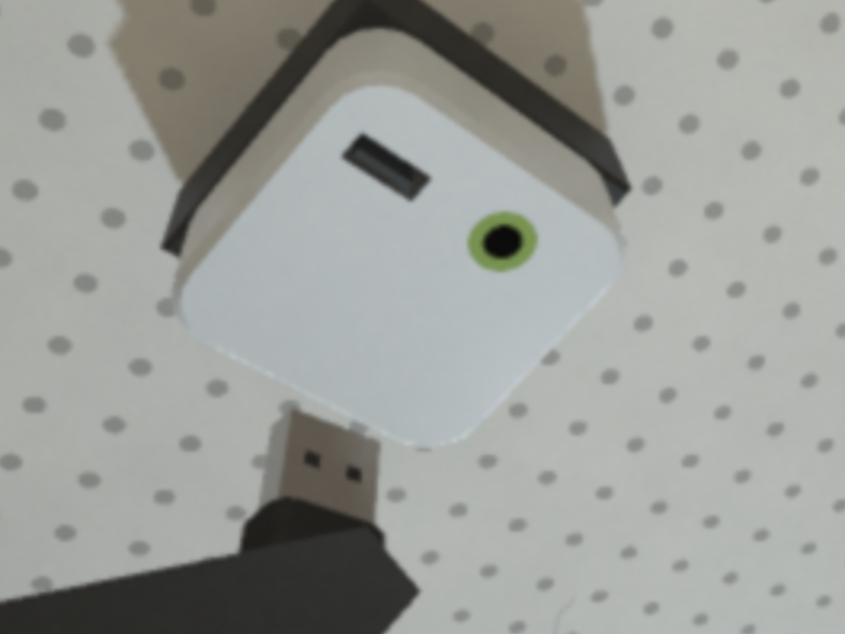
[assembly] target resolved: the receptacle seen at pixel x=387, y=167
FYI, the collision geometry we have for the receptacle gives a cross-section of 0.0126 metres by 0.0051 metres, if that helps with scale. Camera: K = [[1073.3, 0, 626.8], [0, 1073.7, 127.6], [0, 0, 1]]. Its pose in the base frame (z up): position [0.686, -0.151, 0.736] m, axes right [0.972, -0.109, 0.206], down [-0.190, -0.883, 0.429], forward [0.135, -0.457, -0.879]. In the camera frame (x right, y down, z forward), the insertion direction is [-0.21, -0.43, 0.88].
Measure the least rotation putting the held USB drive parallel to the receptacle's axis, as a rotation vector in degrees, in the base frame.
[-13, 6, 0]

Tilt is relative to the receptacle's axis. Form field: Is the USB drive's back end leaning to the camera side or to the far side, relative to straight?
The back end leans 14° to the far side.

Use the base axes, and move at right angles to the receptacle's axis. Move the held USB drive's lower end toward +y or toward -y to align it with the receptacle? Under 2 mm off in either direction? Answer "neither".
+y

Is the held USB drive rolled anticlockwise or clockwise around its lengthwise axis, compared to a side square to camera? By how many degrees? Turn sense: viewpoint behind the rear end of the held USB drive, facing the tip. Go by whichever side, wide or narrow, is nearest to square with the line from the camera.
29 deg clockwise

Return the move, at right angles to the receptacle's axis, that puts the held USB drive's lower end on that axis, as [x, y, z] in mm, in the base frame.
[9.9, 12.5, 0.0]

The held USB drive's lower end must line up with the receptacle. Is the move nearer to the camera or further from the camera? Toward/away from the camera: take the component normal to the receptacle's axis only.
nearer
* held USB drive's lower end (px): x=326, y=433
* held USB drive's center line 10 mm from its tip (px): x=318, y=511
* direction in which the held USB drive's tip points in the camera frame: [-0.12, -0.63, 0.77]

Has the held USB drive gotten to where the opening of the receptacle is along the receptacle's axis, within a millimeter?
no
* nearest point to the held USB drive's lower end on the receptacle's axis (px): x=390, y=328
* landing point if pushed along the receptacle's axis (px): x=337, y=254
